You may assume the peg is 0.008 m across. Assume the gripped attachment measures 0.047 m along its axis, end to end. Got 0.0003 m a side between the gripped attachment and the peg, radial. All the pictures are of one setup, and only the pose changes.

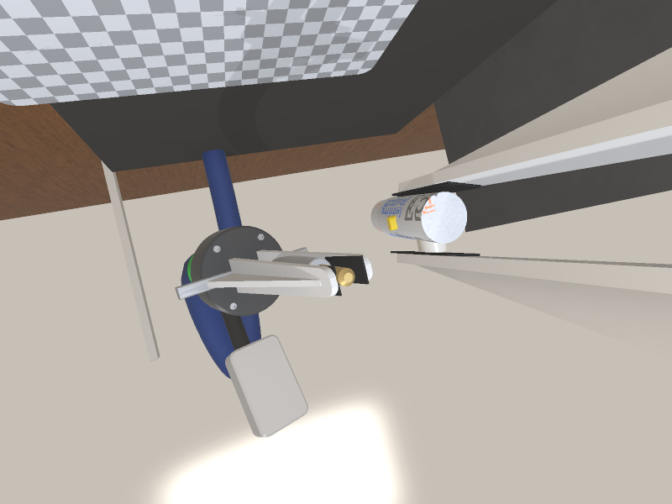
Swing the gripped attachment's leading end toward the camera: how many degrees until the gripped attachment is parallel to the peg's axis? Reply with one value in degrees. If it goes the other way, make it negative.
9
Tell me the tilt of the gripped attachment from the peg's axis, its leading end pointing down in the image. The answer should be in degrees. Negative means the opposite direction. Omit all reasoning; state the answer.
-5
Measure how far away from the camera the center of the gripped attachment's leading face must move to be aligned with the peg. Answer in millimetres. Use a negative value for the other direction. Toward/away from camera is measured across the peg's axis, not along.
-17.2
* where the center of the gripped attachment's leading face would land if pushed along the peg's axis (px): (384,216)

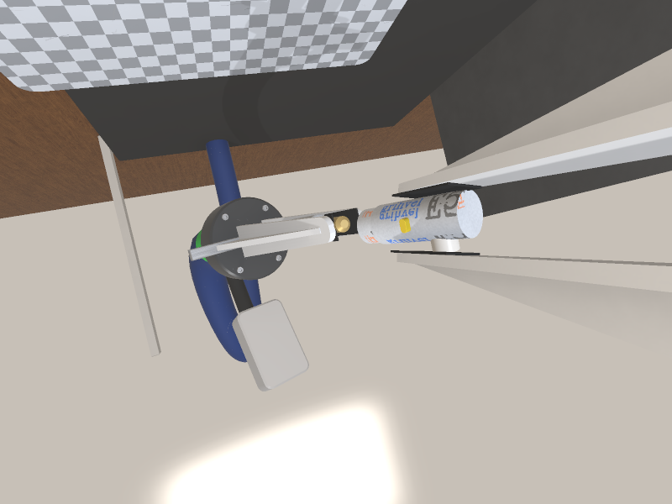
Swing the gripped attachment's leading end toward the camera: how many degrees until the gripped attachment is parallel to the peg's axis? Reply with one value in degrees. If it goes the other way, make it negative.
-16
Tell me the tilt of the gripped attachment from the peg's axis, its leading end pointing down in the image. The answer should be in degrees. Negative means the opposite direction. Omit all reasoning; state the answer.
2
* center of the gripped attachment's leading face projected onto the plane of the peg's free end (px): (344,228)

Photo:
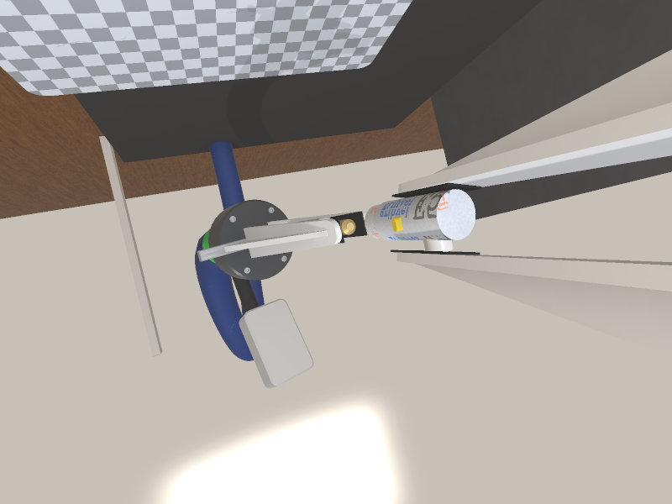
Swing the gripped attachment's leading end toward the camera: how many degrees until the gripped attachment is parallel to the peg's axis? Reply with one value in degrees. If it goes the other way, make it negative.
-1
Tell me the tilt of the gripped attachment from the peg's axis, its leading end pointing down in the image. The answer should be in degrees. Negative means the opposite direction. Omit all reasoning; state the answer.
0
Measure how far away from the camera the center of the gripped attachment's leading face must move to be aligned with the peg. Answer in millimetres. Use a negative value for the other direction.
0.8
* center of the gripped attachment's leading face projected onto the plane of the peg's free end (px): (348,224)

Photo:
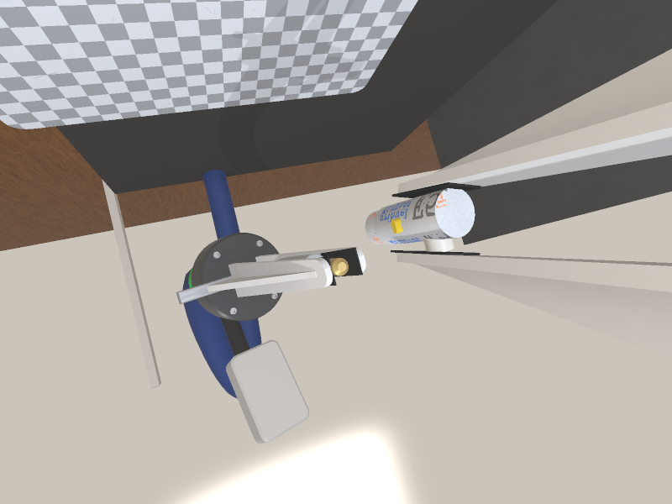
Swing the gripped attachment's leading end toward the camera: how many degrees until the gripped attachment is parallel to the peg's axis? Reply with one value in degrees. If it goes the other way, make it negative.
0
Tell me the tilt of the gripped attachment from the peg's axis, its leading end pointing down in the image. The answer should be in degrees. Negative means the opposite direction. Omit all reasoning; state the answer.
0
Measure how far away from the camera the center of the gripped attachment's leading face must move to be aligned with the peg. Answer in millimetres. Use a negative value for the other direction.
-15.8
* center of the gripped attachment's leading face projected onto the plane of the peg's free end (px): (369,229)

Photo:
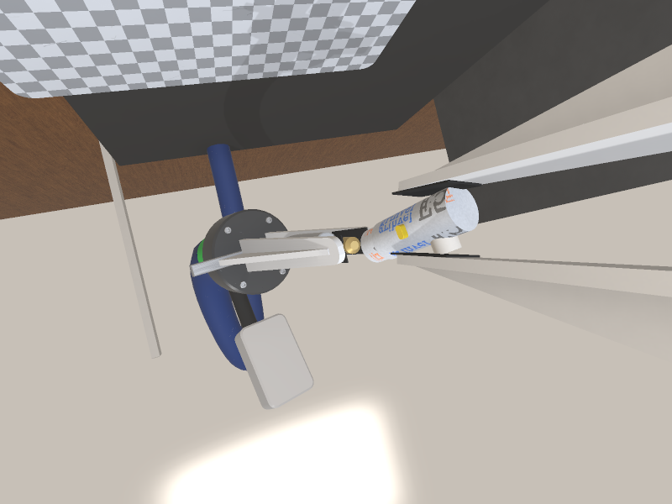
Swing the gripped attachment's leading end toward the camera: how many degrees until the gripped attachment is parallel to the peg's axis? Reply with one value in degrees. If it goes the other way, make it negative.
-9
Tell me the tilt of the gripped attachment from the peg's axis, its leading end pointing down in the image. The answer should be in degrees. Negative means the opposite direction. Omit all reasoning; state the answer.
16
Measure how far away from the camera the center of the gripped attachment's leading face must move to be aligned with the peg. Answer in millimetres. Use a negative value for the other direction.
-2.2
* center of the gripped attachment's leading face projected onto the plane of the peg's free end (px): (358,245)

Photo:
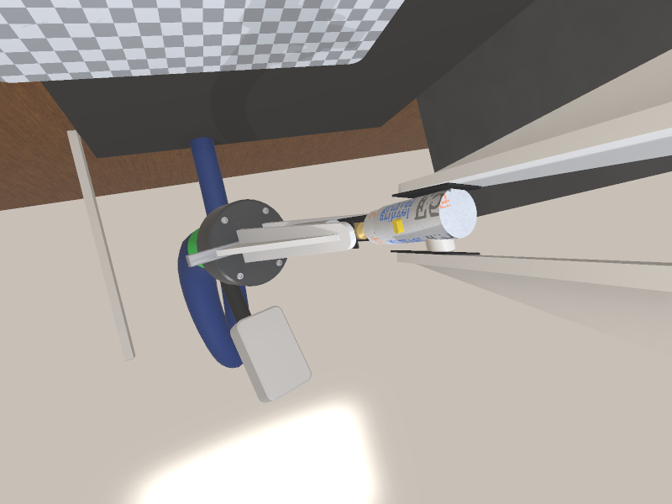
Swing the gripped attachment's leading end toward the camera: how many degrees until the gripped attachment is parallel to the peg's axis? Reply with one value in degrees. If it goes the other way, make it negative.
1
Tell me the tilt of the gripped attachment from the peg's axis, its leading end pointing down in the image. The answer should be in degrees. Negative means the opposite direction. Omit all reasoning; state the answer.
4
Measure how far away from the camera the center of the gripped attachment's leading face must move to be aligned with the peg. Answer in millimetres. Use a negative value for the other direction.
1.0
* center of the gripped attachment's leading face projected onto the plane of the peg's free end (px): (364,228)

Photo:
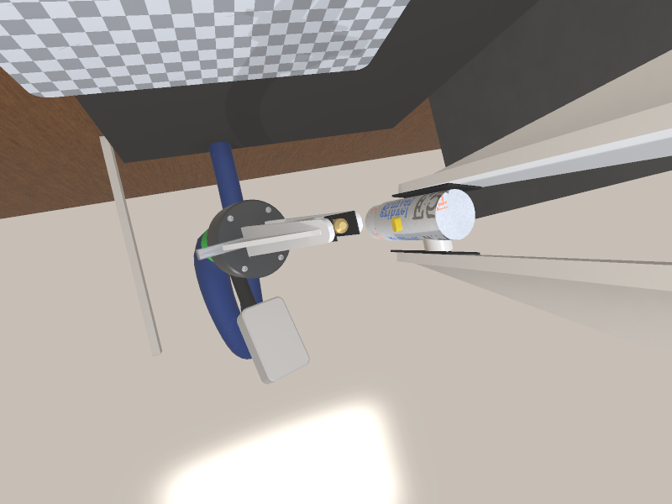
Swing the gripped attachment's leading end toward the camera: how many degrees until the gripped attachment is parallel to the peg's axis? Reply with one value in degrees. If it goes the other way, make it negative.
0
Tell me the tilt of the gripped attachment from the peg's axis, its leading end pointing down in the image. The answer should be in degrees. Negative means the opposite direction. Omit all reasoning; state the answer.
0
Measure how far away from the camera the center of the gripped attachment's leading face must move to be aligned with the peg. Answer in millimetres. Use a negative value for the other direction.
0.0
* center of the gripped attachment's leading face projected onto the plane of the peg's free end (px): (342,225)

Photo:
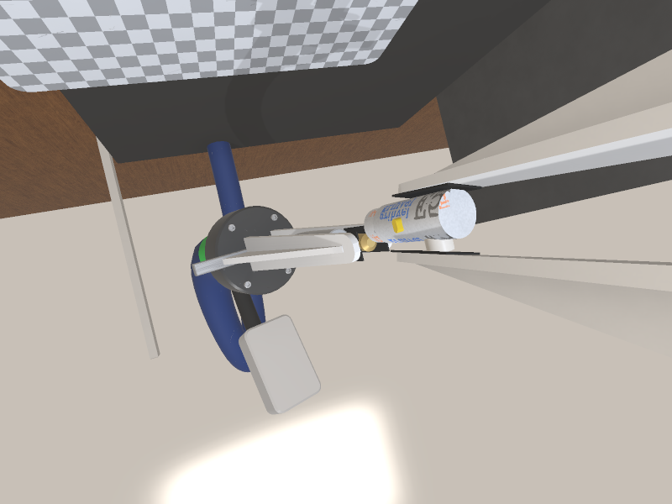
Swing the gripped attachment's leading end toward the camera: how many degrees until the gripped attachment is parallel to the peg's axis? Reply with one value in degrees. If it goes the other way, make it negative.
-2
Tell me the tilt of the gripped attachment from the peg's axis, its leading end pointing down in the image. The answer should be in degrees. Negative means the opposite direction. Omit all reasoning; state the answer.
2
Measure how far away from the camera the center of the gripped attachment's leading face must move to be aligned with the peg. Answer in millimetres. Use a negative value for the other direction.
-3.6
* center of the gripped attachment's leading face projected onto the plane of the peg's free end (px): (377,225)
